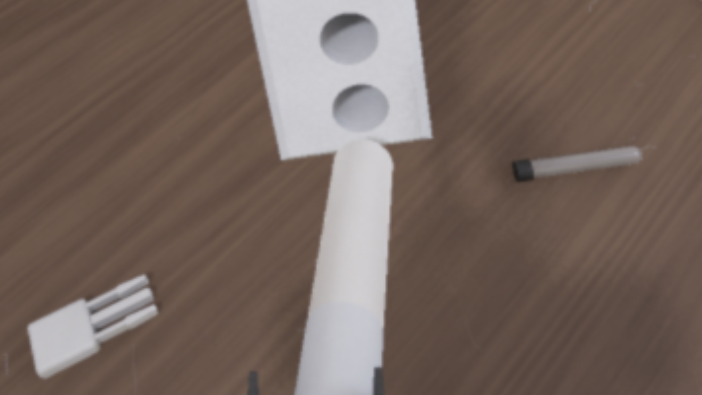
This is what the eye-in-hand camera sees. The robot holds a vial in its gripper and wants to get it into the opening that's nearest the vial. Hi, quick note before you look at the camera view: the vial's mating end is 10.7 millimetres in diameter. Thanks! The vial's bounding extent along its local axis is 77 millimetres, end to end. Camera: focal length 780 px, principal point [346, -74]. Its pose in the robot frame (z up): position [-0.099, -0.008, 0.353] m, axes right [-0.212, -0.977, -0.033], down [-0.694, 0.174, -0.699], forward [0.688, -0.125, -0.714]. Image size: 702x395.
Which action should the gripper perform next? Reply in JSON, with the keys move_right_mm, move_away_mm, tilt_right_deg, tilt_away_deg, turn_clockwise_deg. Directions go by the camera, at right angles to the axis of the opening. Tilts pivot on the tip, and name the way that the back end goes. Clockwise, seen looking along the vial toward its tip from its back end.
{"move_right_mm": 0.5, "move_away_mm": -4.2, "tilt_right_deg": 8, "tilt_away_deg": 1, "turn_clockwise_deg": 0}

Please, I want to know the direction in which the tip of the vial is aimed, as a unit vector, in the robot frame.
[0.87, -0.27, -0.42]

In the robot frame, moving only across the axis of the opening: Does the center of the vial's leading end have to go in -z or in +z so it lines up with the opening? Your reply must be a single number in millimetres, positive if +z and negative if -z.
3.9

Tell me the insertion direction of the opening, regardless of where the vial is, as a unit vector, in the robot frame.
[0.90, -0.13, -0.41]

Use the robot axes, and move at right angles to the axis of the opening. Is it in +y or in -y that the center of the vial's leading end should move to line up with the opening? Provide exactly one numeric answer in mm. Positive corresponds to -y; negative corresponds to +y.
0.6

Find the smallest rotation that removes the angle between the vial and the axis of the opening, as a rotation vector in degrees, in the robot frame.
[3, -1, 7]
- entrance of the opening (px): [360, 108]
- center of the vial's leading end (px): [363, 161]
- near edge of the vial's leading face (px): [361, 139]
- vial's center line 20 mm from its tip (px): [354, 239]
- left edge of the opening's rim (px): [331, 111]
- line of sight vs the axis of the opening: 34°
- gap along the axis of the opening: 10.6 mm
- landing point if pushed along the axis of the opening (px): [359, 126]
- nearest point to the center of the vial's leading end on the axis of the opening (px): [364, 141]
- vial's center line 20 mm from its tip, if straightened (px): [371, 240]
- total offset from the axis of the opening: 4.3 mm
